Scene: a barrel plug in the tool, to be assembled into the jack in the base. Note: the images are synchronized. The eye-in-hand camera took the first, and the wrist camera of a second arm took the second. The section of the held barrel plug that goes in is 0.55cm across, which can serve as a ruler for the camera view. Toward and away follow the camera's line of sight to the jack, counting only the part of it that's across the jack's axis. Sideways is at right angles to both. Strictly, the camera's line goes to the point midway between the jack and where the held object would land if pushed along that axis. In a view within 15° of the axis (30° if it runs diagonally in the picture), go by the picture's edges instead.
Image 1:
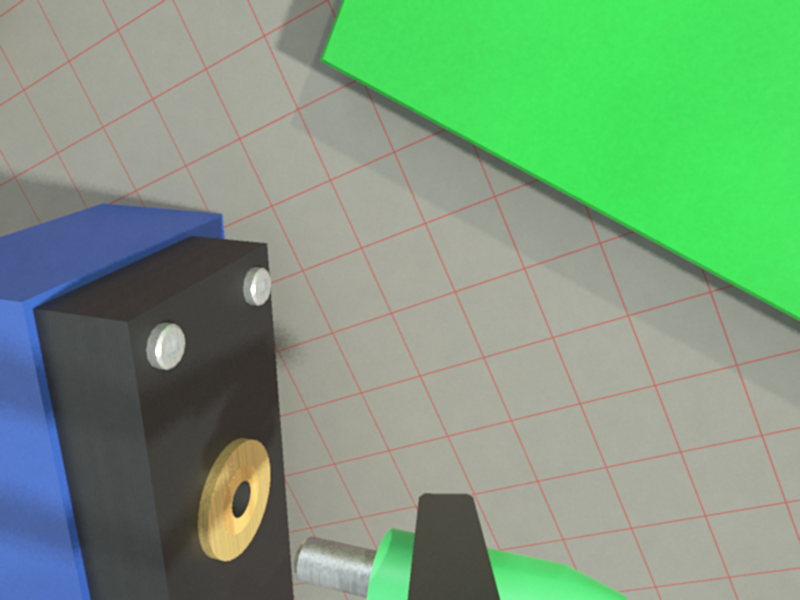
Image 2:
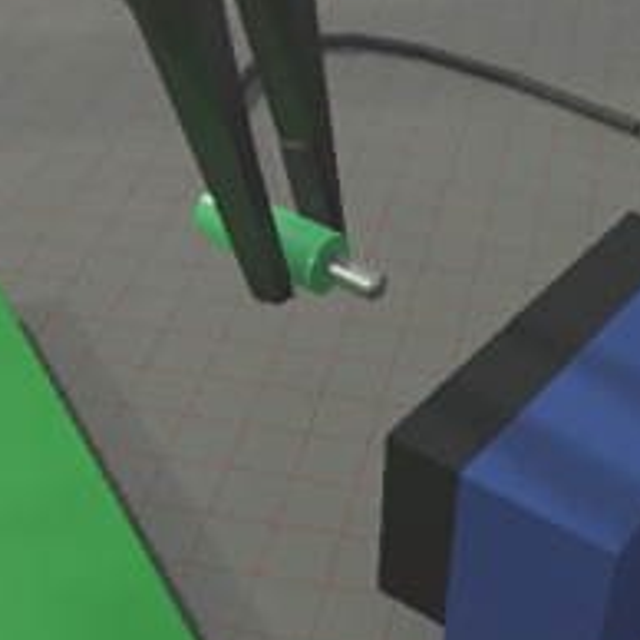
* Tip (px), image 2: (380, 288)
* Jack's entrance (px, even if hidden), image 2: (496, 391)
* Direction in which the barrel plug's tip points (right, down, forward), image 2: [0.84, 0.38, -0.39]
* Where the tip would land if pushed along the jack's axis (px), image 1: (163, 525)
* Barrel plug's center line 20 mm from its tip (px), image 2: (289, 246)
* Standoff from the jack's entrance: 20 mm
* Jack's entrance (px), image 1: (241, 499)
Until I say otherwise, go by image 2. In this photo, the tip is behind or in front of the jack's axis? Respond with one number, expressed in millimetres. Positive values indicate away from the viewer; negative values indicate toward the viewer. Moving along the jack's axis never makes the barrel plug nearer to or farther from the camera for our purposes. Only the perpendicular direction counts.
-19
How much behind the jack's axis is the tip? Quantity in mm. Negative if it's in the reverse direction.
-19
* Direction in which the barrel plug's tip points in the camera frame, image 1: [-0.95, -0.11, 0.29]
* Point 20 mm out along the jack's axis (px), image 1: (358, 524)
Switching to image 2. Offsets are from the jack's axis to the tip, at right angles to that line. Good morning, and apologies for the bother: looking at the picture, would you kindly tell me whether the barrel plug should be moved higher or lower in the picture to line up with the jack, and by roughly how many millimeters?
Lower, by 8 mm
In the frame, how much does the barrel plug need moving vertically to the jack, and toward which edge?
8 mm, toward the bottom edge
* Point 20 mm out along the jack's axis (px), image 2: (405, 348)
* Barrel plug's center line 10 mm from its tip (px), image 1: (376, 574)
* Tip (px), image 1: (300, 557)
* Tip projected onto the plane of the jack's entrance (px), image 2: (478, 333)
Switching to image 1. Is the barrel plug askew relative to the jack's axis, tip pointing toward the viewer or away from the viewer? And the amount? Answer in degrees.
0 degrees
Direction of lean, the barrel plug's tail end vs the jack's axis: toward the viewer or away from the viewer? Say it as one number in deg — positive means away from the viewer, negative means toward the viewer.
0
